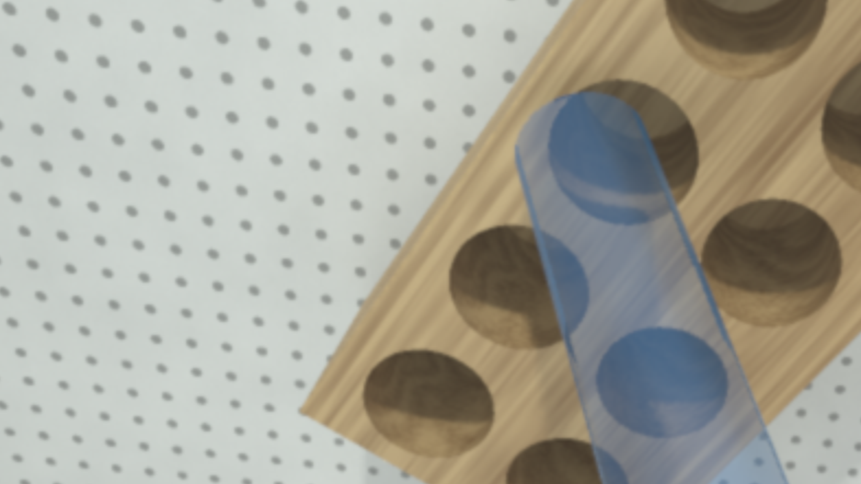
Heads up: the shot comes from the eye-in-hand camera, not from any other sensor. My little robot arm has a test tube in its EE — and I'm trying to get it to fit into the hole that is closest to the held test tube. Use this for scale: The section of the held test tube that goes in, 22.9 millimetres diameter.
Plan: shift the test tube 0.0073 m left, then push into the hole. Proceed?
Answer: Not yet. That move goes the wrong way. Swing the test tube's tail end 21 deg left and 11 deg closer to the camera, pivoting on its tip. Move the test tube 0.0073 m right. Then push it straight in.
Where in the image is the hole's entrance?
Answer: (623, 155)
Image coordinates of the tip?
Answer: (580, 147)
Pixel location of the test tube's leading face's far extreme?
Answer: (564, 195)
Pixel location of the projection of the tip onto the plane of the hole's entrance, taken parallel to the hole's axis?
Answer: (583, 138)
